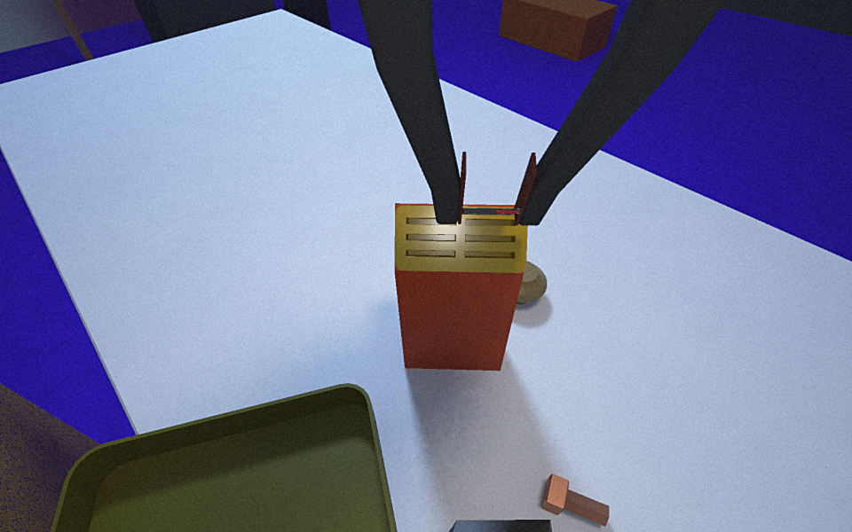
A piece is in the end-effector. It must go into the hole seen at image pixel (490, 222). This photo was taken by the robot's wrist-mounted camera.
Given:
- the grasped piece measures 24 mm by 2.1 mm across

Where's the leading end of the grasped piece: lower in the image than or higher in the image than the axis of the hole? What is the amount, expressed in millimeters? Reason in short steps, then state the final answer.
Leading end at (484, 212), hole at (490, 222)
Gap along the axis ≈ 6.5 mm
Pushed straight in, it lands at (483, 213)
Its miss has a component of 9.2 px toward the top of the picture
Scale that way ≈ 2.0 px/mm
Offset = 9.2 / 2.0 = 4.6 mm
Answer: higher, 4.6 mm

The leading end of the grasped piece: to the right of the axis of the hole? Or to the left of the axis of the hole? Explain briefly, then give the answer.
Leading end at (484, 212), hole at (490, 222)
Gap along the axis ≈ 6.5 mm
Pushed straight in, it lands at (483, 213)
Its miss has a component of 7.3 px to the left
Scale that way ≈ 2.0 px/mm
Offset = 7.3 / 2.0 = 3.6 mm
Answer: left

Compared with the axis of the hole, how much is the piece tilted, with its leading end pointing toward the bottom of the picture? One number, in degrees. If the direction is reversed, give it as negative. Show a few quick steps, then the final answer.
Leading end at (484, 212)
30 mm back along its center line: (491, 210)
If it were straight, that would be at (492, 210)
The difference has a component of 0.8 px toward the bottom of the picture
At about 2.42 px/mm, that's 0.8 / 2.42 = 0.3 mm
Its tail end leans asin(0.3 / 30) = 1° that way, so its leading end points toward the top of the picture
Answer: -1
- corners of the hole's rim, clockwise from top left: (466, 218), (515, 219), (515, 225), (465, 225)
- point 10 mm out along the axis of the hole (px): (493, 222)
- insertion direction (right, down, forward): [0.04, -0.09, 1.00]
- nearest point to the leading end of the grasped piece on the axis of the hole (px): (492, 222)
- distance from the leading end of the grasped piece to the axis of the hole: 5.9 mm
